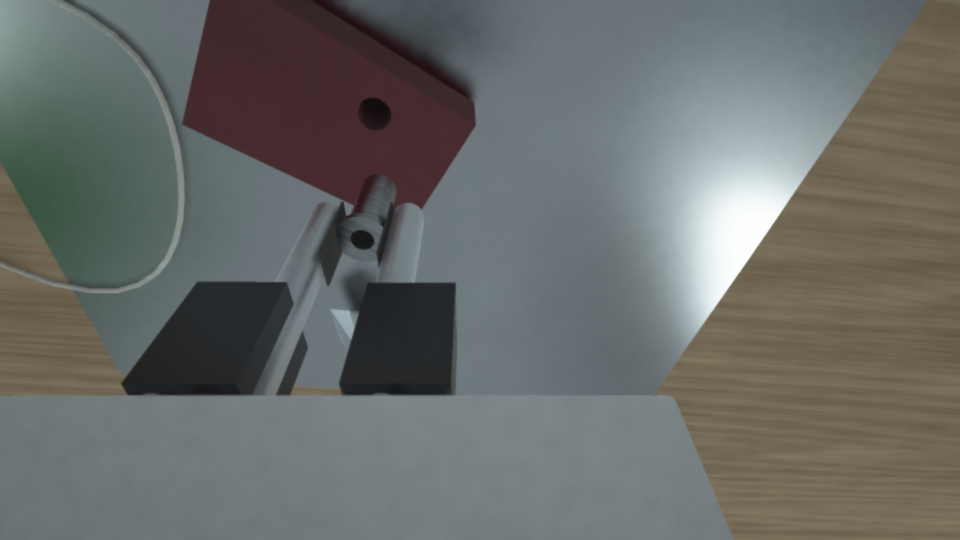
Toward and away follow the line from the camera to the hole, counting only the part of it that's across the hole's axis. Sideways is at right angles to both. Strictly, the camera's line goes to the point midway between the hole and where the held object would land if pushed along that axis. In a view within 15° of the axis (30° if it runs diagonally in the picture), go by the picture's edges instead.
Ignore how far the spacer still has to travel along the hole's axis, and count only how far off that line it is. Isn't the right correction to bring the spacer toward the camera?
Yes
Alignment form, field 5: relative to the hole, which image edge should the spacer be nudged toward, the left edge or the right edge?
Left edge
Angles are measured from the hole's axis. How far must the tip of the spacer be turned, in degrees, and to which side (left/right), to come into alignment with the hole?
2 degrees, left
